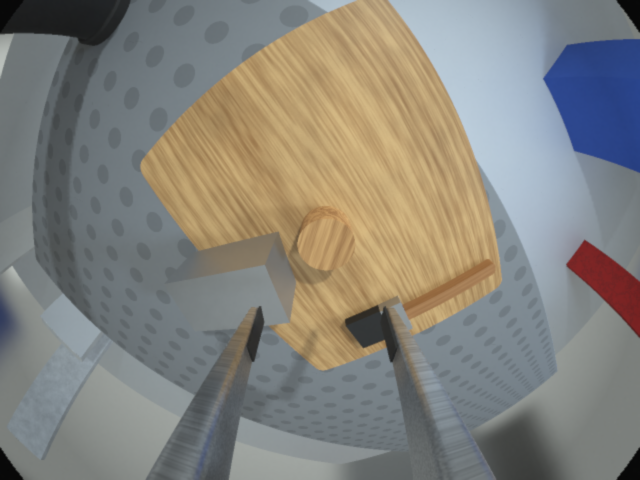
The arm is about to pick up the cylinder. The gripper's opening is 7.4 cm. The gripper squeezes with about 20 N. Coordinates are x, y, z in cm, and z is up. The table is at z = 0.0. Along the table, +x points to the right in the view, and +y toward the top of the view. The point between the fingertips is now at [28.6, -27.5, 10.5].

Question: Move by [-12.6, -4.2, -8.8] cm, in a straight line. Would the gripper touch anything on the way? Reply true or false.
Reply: true
